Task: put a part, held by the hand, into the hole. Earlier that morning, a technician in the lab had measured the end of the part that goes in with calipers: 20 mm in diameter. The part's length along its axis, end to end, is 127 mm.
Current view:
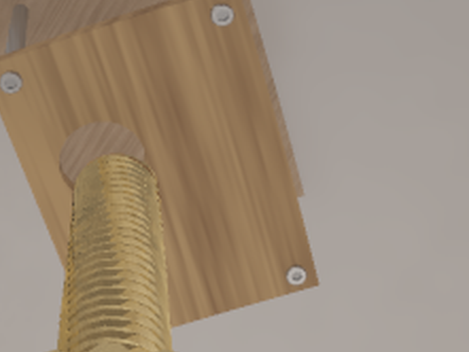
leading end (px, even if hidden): (116, 191)
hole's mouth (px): (102, 161)
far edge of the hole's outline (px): (107, 200)
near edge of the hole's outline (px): (97, 121)
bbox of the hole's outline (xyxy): [58, 121, 145, 200]
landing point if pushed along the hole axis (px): (112, 163)
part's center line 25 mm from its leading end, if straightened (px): (123, 236)

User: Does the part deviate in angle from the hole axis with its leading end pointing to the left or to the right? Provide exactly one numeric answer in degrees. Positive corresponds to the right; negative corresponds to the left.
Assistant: 3
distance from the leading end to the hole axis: 2.6 mm
